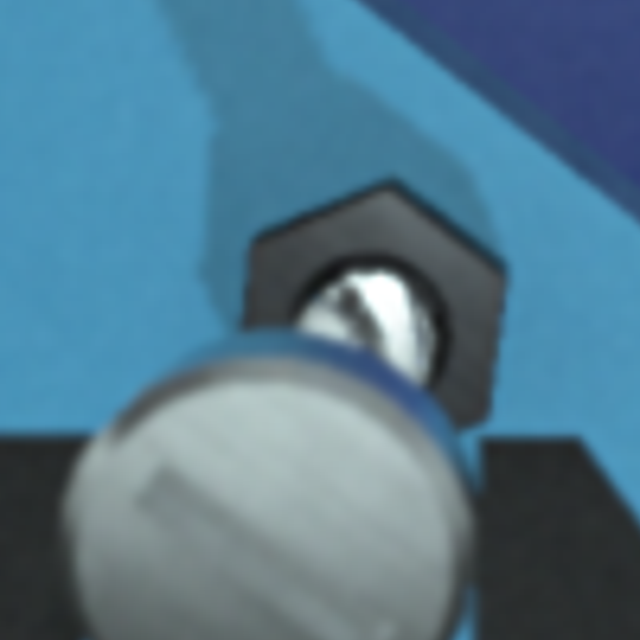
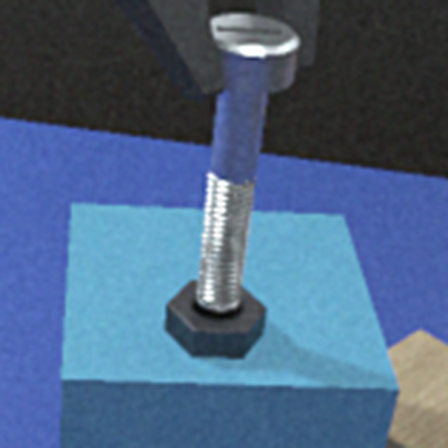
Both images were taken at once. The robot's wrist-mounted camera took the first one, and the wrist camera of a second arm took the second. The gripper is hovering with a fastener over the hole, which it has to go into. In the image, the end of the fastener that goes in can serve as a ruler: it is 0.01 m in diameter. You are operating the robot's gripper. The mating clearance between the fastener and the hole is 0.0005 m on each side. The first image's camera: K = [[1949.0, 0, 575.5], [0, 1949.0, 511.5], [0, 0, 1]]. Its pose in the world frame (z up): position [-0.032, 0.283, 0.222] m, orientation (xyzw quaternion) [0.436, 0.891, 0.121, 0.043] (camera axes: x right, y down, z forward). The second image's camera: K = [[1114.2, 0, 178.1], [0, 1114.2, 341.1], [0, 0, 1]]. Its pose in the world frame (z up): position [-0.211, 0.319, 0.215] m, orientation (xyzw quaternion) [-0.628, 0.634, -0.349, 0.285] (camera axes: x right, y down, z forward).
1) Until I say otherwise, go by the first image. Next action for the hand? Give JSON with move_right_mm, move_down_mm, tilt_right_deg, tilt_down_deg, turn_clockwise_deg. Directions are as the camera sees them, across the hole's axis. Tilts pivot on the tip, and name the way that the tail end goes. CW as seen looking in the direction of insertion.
{"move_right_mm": 0.1, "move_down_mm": 0.0, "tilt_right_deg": 0, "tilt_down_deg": 0, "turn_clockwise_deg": 0}
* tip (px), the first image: (368, 337)
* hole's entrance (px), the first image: (370, 334)
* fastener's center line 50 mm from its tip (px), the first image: (295, 498)
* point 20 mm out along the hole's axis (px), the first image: (349, 383)
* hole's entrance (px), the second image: (217, 304)
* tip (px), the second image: (218, 298)
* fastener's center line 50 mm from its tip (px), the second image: (243, 91)
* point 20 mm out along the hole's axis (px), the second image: (226, 228)
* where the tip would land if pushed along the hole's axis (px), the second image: (217, 304)
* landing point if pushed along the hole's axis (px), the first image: (369, 334)
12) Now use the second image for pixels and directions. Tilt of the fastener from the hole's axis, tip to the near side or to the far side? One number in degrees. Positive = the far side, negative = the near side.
0
